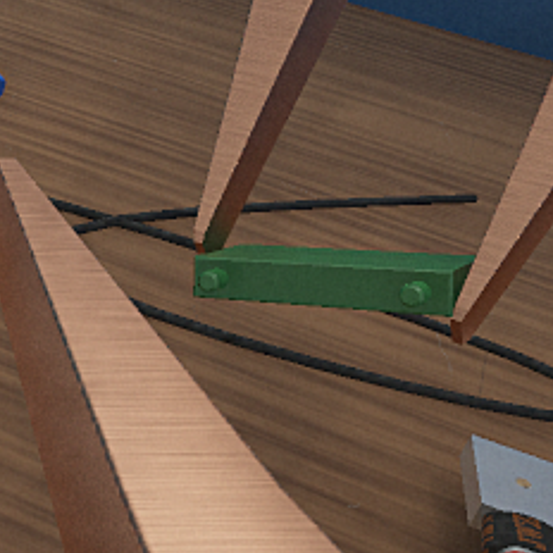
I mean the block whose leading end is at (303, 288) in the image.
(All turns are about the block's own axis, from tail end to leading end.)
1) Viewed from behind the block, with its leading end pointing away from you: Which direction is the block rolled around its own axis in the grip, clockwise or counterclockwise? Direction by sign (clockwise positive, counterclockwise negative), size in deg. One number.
+14
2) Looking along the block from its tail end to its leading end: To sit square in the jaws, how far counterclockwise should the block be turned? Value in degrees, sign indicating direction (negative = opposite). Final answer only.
+14
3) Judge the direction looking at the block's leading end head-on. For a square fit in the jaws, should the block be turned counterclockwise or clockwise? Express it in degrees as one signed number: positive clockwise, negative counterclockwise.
+14
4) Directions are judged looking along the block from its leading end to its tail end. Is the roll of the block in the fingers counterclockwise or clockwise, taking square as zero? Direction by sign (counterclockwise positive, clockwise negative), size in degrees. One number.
+14
